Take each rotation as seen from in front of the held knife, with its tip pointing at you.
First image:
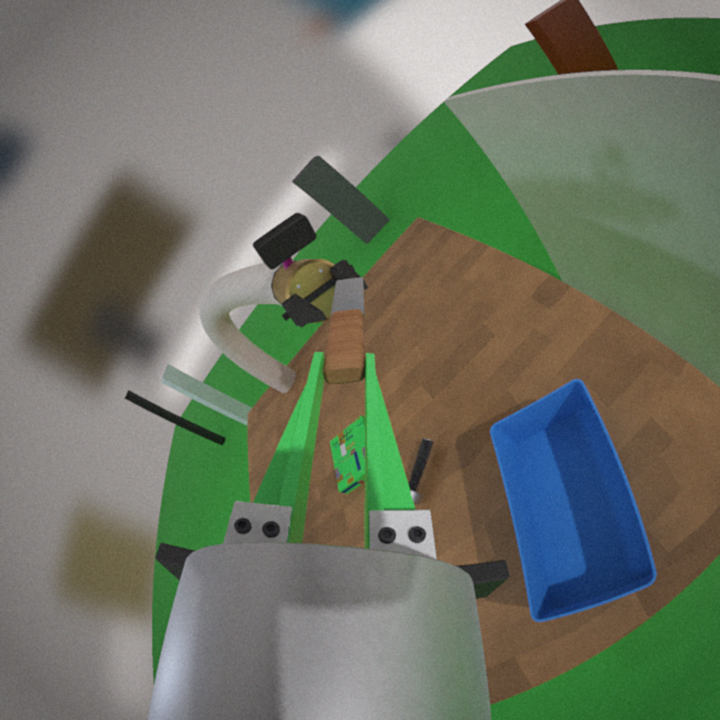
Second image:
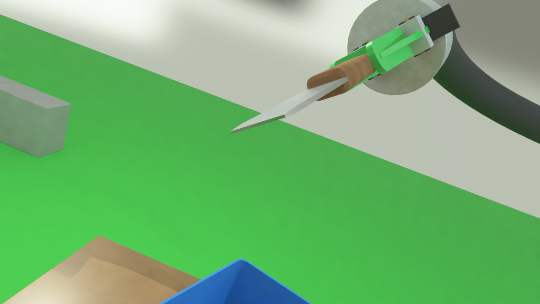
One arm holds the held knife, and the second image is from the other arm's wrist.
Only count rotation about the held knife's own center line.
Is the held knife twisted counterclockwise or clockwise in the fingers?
clockwise
